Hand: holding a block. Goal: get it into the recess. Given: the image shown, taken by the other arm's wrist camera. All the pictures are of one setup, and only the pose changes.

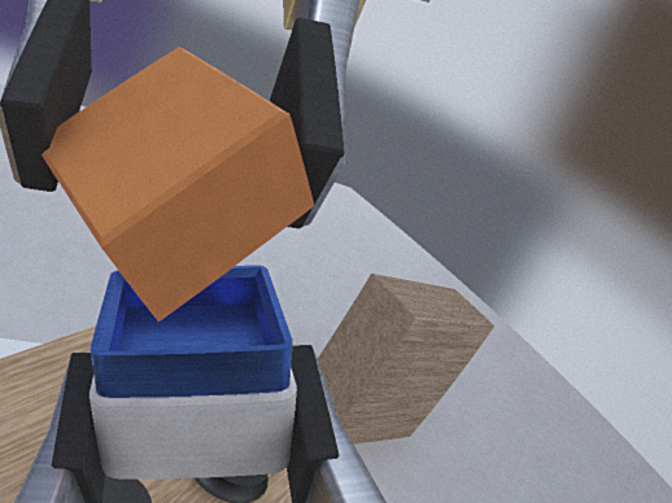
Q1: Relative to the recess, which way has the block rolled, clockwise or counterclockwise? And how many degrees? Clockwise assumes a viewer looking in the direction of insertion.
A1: counterclockwise, 25°
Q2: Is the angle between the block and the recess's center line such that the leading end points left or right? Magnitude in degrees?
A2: right, 18°
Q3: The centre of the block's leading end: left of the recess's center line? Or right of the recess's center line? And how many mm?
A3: right, 1 mm
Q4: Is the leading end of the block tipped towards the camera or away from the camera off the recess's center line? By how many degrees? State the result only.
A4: away, 29°

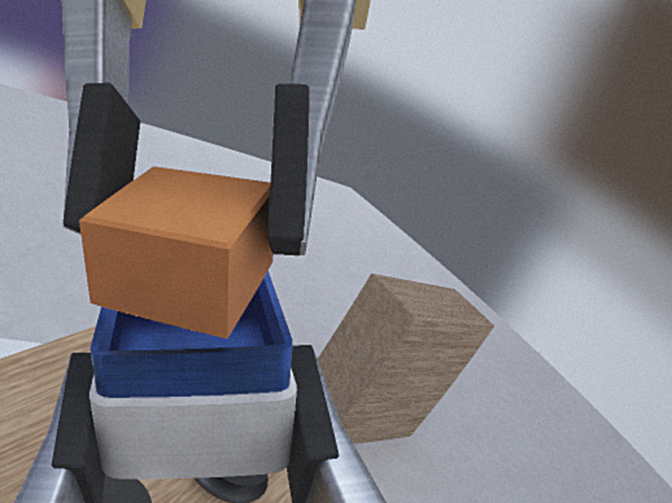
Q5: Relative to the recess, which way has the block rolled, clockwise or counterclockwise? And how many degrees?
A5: clockwise, 25°
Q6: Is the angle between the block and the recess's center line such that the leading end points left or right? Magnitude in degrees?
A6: 0°
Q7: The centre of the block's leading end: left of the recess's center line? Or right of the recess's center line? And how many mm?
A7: left, 1 mm
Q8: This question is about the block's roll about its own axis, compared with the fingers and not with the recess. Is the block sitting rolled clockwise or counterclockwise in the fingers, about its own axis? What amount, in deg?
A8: clockwise, 12°
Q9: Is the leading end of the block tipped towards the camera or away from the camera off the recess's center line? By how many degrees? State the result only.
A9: away, 7°

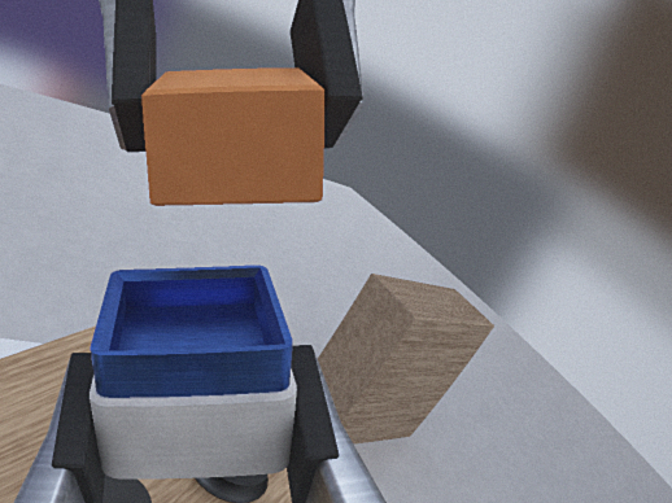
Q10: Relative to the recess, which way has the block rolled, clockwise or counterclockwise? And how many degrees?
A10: clockwise, 5°
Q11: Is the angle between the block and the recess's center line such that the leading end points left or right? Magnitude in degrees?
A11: right, 1°
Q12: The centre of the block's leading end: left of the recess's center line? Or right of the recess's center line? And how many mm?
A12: right, 10 mm
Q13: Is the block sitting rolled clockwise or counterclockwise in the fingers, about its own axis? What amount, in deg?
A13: clockwise, 5°
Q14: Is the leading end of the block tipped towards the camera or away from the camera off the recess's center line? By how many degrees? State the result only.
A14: away, 2°

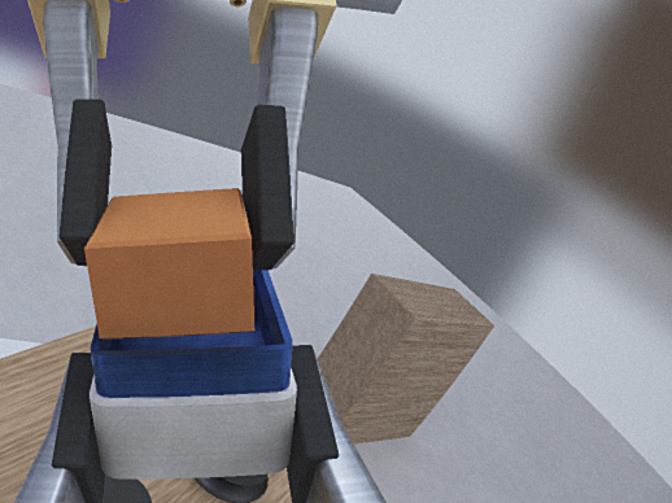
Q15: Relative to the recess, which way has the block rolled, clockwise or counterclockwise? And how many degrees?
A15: clockwise, 2°
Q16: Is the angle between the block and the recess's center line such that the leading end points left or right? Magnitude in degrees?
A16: right, 3°
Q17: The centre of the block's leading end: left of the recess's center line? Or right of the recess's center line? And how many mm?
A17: left, 2 mm
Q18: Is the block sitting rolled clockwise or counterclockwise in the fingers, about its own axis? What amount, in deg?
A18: clockwise, 4°
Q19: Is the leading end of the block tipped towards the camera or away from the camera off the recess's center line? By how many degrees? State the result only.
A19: 0°

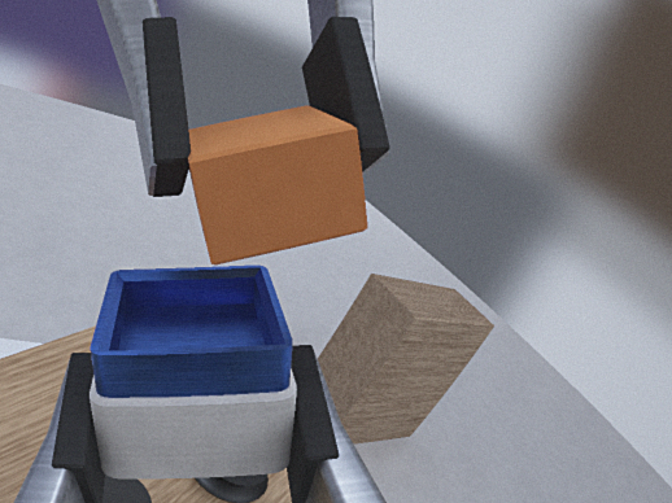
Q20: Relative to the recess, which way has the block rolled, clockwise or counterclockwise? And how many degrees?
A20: counterclockwise, 3°
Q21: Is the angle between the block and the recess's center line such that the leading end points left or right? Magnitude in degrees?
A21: right, 10°
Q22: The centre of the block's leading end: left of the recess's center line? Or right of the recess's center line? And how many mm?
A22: right, 18 mm
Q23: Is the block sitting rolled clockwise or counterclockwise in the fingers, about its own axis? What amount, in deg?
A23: clockwise, 4°

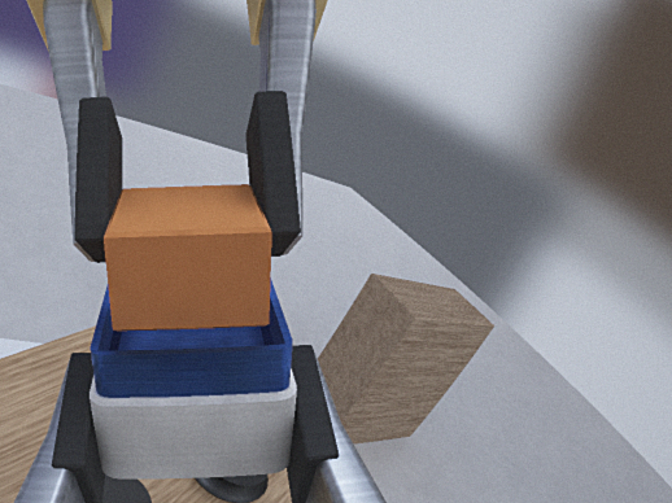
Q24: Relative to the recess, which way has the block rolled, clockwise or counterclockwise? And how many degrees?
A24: 0°
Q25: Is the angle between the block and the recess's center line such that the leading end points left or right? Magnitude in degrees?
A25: 0°
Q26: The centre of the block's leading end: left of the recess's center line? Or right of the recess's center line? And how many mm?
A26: 0 mm
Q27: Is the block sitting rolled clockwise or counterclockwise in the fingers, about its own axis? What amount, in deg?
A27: 0°
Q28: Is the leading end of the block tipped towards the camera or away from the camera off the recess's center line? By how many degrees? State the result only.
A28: 0°

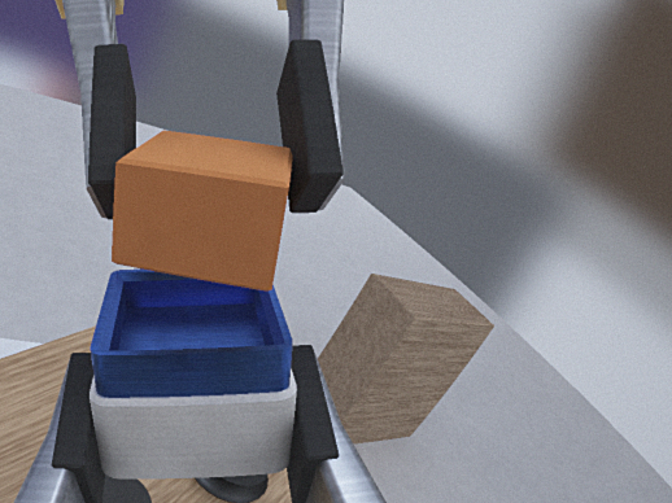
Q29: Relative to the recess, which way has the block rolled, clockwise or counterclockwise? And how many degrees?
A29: clockwise, 13°
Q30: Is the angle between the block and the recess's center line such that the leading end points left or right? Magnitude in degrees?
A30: left, 7°
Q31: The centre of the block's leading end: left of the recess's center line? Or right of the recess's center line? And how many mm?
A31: right, 3 mm
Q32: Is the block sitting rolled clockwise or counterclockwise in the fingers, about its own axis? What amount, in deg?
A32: clockwise, 13°
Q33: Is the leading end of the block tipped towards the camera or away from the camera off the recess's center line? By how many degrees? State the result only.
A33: away, 1°

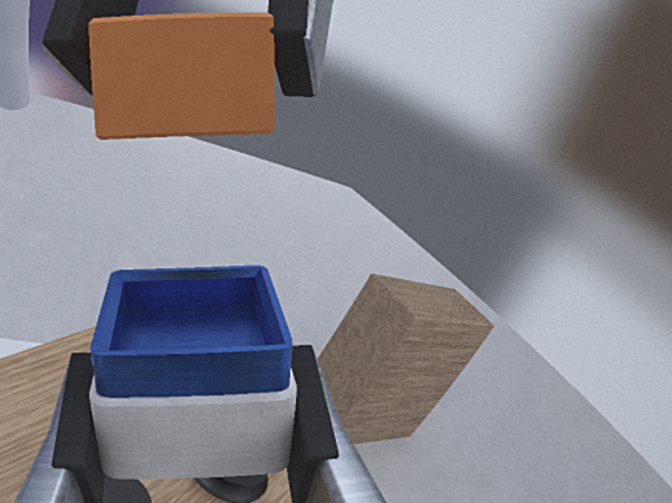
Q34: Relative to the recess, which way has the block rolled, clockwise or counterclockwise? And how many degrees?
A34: 0°
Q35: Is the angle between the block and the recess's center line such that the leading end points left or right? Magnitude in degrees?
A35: 0°
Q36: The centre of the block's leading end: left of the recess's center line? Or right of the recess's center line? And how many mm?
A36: 0 mm
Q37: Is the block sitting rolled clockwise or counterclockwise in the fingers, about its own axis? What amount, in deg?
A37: counterclockwise, 19°
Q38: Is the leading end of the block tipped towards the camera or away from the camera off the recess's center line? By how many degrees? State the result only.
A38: 0°
